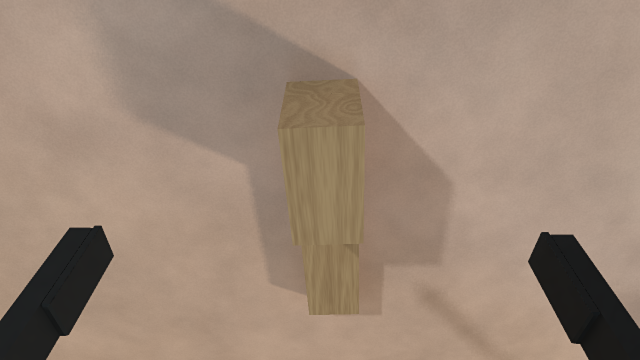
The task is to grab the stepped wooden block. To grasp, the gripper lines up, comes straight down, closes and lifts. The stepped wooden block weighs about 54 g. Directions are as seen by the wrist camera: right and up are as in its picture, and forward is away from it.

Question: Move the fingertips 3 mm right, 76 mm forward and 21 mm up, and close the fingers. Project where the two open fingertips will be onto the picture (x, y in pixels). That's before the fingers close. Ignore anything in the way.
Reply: (211, 162) and (446, 166)

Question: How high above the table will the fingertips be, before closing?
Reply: 15 mm

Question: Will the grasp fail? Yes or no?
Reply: No

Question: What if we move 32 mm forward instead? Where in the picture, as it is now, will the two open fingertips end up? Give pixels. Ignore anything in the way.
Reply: (163, 224) and (478, 229)
